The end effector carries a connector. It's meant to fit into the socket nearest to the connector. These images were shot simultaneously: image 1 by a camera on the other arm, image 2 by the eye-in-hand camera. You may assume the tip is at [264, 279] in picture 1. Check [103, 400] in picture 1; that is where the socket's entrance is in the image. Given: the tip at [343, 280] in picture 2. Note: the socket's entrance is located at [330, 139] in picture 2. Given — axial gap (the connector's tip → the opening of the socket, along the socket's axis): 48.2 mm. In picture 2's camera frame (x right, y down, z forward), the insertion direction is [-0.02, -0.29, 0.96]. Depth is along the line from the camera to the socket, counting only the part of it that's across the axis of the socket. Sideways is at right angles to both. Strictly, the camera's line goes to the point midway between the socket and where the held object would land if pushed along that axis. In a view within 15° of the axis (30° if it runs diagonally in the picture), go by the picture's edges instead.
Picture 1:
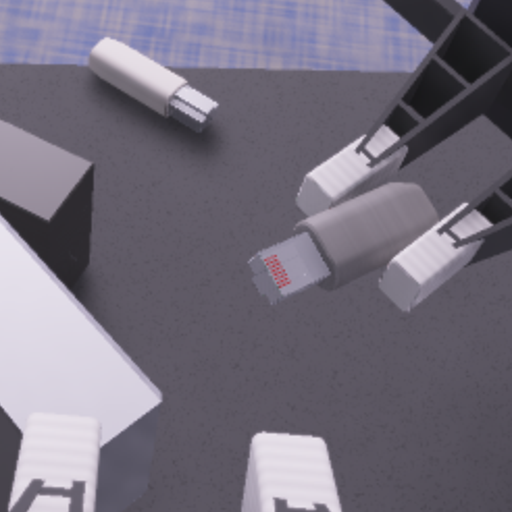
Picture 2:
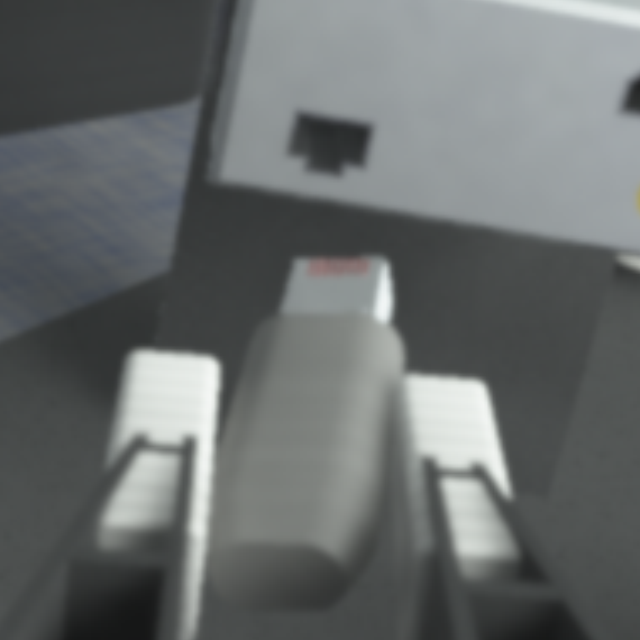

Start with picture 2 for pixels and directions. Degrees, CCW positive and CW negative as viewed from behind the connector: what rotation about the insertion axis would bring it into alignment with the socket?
-17.9°
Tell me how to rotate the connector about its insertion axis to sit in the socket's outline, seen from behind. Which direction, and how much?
Clockwise, 17.9 degrees
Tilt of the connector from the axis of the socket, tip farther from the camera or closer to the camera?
closer
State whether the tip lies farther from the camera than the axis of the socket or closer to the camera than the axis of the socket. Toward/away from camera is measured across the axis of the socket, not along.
closer
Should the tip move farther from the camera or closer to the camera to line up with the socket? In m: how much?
0.002 m farther
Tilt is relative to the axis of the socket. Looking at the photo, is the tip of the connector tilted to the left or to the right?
To the right.
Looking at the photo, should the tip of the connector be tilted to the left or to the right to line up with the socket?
To the left.
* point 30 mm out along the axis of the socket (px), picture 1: [206, 324]
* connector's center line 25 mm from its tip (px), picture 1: [345, 242]
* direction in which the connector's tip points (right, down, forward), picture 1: [-0.82, 0.28, -0.49]
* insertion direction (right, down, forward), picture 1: [-0.75, 0.45, -0.48]
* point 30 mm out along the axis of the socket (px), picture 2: [336, 226]
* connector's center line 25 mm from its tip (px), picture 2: [315, 405]
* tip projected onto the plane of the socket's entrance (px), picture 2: [332, 130]
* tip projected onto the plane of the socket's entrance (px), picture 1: [103, 396]
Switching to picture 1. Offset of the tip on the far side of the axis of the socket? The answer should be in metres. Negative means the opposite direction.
-0.002
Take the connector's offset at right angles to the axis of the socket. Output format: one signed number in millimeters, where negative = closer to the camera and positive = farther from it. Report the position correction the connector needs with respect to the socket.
2
